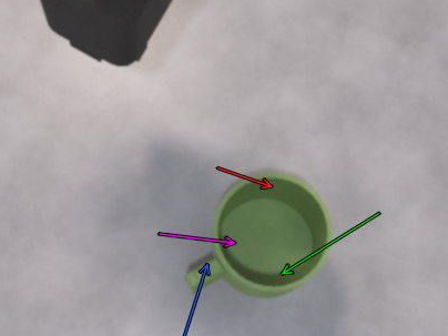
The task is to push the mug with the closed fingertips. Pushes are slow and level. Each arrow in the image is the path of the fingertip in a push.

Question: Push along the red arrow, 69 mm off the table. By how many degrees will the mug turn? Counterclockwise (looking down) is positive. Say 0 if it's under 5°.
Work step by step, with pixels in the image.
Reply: The push goes from (217, 168) to (271, 186).
In the image, it goes mostly right.
The center of mass is at (261, 244). Projected to the push's height, it's at (264, 237).
The push's line passes above the center of mass.
Pushing right, above the center of mass, turns it clockwise.
Answer: -28
